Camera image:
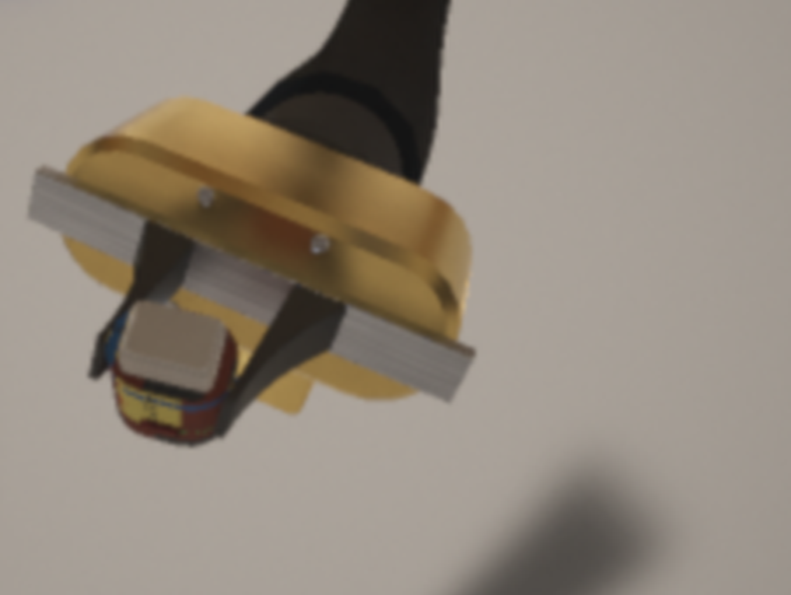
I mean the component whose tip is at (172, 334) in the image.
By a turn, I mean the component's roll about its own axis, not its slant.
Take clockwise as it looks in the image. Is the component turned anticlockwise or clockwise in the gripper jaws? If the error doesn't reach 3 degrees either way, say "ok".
anticlockwise

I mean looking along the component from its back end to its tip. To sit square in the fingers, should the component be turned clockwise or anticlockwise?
anticlockwise
